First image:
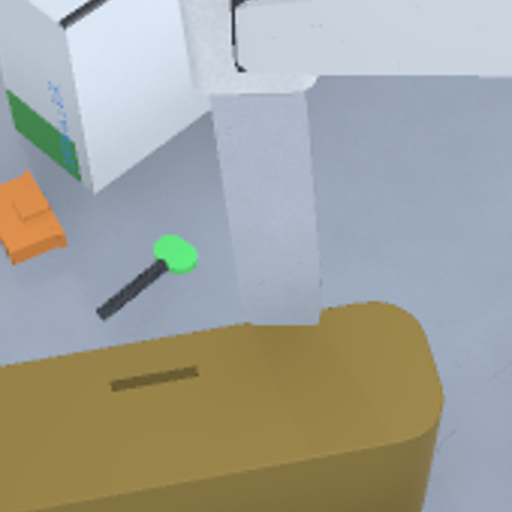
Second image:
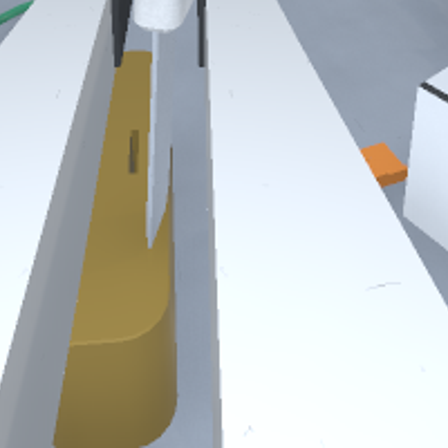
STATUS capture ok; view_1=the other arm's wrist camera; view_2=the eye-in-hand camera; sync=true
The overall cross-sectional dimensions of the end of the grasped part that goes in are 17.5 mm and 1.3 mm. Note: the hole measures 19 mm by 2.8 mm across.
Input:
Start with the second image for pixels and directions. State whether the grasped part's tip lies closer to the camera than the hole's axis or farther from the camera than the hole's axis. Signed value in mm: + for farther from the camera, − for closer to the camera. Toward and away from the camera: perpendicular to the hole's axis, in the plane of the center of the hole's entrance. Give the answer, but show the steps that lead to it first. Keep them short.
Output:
The second image: leading end at (157, 227), hole at (134, 150)
The first image: leading end at (284, 324), hole at (154, 378)
Let g be the gap along the axis, d the offset away from the second image's camera, and s the offset to the right in the second image
s ≈ 4.8 mm
In the second image it looks -20.5 mm out along the axis: 0.74 g + 0.68 d - 0.01 s = -20.5
In the first image it looks 30.1 mm across the axis (right is positive): -0.99 d - 0.14 s = 30.1
Solving: g = 0.9 mm, d = -31.1 mm
Answer: -31.1
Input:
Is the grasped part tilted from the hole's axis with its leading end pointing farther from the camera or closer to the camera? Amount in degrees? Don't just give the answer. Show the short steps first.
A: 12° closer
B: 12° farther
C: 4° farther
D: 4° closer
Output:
If it were straight, the grasped part would be seen about 41° from end-on
It's seen about 45° from end-on
Its upper end leans 45 - 41 = 4° farther from the camera, so its leading end points closer to the camera
Answer: D
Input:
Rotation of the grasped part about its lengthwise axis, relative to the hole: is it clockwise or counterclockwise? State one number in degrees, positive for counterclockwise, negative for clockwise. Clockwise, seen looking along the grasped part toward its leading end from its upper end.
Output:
-16
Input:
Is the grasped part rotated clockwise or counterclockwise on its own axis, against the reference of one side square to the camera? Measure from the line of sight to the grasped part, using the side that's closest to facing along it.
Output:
Clockwise
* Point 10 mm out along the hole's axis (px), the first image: (150, 351)
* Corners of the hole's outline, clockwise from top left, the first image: (110, 381), (196, 365), (198, 376), (112, 391)
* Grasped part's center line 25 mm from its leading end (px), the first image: (275, 243)
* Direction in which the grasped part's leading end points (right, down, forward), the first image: [0.10, 0.51, 0.85]
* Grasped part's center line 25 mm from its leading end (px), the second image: (160, 152)
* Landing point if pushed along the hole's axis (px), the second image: (157, 229)
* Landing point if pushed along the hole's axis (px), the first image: (284, 326)
